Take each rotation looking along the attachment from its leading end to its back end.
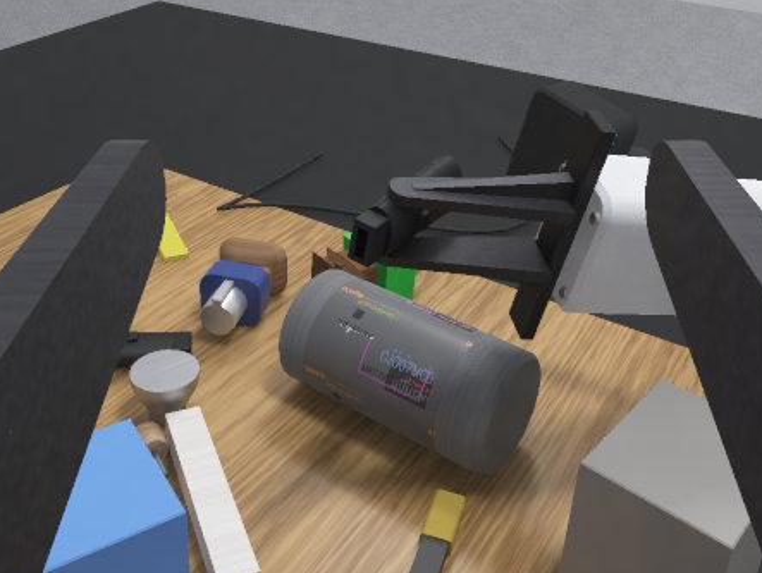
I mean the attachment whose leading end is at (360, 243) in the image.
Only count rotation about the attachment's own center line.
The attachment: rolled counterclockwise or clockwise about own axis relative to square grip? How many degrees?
counterclockwise, 4 deg
